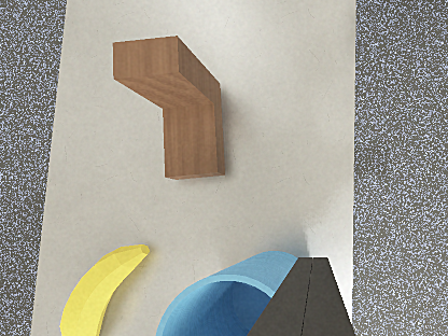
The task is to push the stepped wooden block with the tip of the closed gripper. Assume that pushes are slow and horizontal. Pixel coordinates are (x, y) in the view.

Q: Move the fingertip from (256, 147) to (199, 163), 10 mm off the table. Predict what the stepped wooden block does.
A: It slides, and turns clockwise by about 25° (seen from above).
